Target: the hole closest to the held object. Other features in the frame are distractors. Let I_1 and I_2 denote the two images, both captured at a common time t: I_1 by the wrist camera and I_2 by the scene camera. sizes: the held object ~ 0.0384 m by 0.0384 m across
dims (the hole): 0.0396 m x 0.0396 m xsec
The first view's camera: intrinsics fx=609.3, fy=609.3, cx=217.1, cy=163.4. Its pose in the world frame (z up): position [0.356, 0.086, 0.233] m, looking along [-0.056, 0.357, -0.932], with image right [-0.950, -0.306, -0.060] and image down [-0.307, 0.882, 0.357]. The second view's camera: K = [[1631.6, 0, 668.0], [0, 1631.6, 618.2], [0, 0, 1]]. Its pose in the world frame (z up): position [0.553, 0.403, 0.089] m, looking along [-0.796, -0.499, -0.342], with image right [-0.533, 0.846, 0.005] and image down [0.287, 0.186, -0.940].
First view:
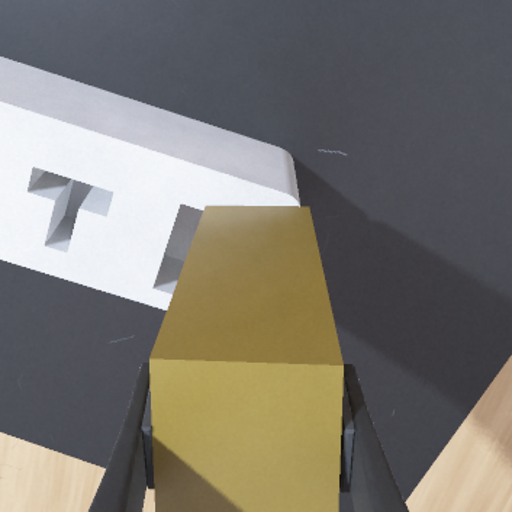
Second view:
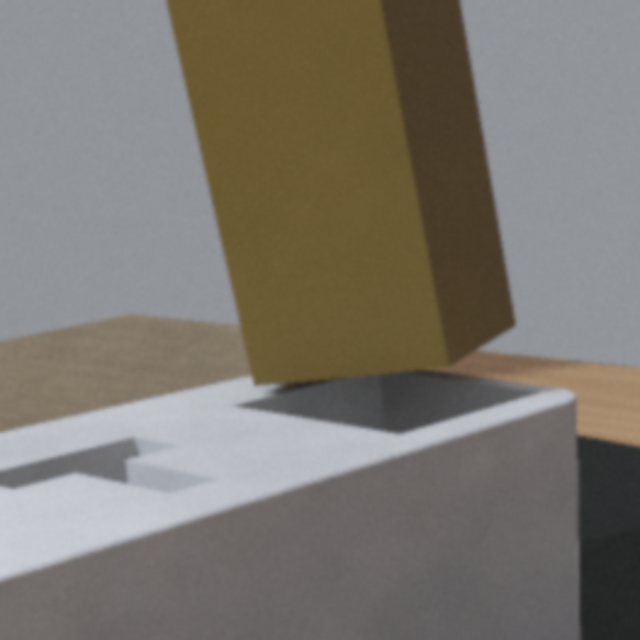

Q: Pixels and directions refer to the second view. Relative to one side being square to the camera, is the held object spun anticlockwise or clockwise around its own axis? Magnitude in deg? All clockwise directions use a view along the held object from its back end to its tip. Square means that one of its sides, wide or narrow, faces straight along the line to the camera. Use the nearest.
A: clockwise, 24.1°

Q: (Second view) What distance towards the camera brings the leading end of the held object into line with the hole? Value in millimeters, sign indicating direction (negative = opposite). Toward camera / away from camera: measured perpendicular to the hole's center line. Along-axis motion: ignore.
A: 17.6

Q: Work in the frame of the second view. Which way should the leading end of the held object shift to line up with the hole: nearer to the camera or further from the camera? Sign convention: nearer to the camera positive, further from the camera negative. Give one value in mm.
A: 17.6

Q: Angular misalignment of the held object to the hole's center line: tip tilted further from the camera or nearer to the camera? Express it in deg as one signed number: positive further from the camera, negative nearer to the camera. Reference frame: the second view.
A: -2.1

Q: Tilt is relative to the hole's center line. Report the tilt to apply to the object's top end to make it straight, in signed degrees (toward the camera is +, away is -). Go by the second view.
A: +2.1°

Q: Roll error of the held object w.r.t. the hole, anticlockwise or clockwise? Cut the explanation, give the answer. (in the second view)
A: anticlockwise
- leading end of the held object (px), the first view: (256, 254)
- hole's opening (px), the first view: (214, 262)
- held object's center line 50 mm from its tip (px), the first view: (253, 315)
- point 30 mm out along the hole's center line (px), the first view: (208, 306)
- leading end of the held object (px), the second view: (390, 354)
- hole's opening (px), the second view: (389, 399)
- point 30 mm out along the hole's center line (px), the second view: (380, 230)
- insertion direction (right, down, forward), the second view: [0.00, 0.94, 0.34]
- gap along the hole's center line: 4.7 mm
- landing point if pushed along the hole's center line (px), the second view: (391, 379)
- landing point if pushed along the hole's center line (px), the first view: (256, 248)

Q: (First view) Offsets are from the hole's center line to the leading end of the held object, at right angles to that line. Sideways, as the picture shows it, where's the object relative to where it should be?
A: Too far right
